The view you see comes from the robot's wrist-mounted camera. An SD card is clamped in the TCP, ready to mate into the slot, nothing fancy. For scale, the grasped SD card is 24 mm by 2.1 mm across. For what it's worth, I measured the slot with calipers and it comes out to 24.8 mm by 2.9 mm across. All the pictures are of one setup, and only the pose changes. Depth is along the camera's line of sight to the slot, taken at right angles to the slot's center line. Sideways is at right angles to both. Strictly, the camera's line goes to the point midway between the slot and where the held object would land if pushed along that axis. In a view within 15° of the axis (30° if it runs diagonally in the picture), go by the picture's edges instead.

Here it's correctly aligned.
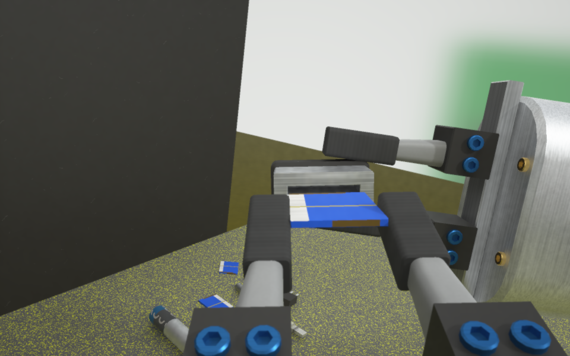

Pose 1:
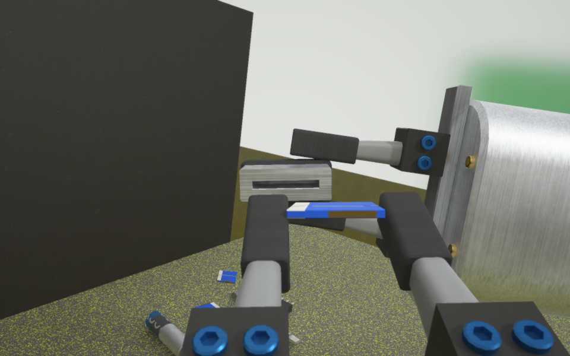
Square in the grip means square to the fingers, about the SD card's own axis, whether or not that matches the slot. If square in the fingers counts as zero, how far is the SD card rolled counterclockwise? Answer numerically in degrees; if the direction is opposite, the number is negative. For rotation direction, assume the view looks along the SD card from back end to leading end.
0

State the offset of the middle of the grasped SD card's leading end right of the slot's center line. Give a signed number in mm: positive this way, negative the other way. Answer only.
15.9

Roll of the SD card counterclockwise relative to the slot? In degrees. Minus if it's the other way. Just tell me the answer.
0

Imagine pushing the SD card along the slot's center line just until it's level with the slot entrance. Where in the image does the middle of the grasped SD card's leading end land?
(328, 193)

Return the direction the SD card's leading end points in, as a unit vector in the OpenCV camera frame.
[0.10, 0.00, 0.99]

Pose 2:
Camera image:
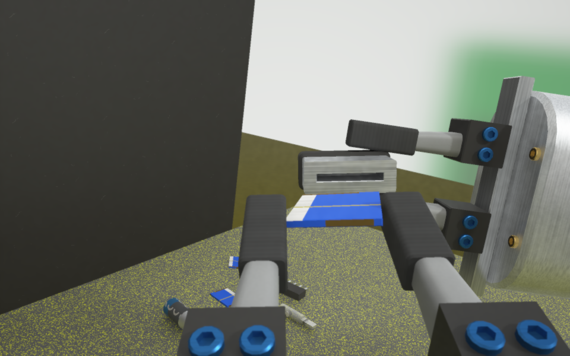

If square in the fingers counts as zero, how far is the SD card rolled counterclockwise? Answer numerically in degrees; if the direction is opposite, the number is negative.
3

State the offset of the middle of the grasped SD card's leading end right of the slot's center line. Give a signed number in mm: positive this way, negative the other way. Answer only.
-6.4

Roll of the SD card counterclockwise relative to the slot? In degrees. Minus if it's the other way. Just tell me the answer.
3

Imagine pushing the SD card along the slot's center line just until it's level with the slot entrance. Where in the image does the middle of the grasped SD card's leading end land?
(332, 183)

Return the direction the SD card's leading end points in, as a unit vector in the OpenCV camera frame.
[0.19, -0.17, 0.97]

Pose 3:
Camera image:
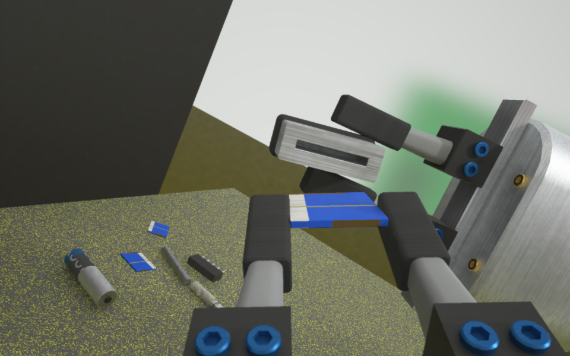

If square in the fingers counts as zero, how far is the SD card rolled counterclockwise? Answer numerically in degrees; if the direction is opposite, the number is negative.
0

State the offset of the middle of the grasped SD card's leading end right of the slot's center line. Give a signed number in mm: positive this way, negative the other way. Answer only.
-2.9

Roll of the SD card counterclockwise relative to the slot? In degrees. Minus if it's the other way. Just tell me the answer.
16

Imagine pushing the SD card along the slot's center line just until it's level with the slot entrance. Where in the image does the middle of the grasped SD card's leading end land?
(323, 191)

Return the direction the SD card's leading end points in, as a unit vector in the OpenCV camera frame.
[0.00, -0.17, 0.99]

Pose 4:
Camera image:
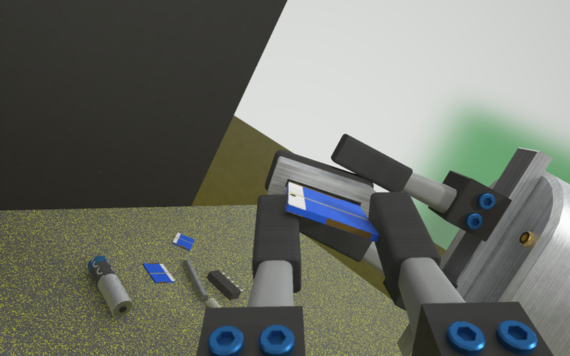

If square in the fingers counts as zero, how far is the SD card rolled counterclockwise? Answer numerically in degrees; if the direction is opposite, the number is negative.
-21

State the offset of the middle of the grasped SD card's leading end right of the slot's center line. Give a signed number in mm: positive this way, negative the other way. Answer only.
-0.1

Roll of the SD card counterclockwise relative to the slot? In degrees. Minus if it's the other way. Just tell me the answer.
-1

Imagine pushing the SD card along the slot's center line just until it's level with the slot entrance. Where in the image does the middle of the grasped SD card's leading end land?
(322, 196)

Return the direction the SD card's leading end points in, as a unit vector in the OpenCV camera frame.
[0.01, -0.16, 0.99]

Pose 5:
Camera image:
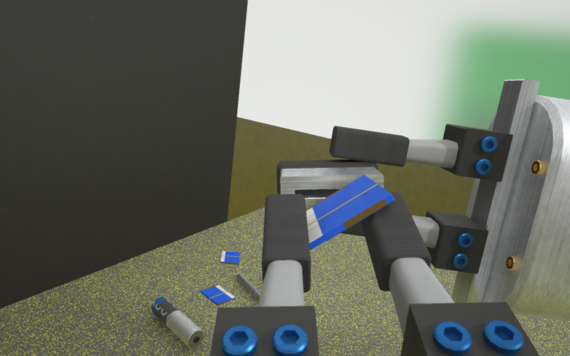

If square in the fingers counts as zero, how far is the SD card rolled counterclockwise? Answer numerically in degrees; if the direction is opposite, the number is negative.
30

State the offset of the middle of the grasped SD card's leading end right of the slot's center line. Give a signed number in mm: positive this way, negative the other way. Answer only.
-0.1

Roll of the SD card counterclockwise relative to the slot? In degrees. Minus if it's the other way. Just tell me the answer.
30

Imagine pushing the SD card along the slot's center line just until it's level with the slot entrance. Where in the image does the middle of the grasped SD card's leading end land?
(331, 192)

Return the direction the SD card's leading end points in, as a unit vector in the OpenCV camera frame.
[-0.02, -0.15, 0.99]

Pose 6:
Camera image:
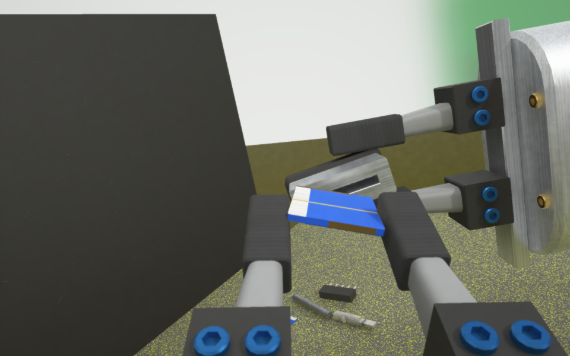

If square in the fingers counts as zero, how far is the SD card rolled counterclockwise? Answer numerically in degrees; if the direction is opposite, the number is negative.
-9

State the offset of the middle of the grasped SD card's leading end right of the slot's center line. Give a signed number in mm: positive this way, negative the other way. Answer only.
-3.9

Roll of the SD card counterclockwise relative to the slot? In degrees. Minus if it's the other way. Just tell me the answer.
-28

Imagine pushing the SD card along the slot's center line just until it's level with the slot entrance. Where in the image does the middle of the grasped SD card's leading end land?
(331, 190)

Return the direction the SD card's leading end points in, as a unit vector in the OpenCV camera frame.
[0.10, -0.20, 0.98]

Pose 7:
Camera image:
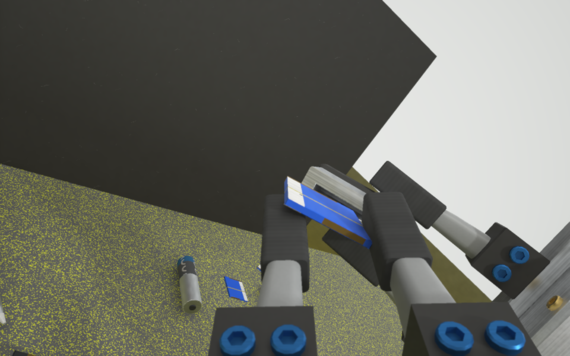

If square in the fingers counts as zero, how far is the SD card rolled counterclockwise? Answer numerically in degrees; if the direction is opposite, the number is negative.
-30

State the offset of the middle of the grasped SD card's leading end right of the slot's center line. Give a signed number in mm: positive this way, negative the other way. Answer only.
-6.3

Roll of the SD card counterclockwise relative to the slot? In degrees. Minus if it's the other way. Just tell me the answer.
0

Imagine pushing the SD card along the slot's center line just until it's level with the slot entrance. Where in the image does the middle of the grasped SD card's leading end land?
(326, 194)

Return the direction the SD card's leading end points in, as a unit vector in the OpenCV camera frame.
[0.00, -0.17, 0.99]
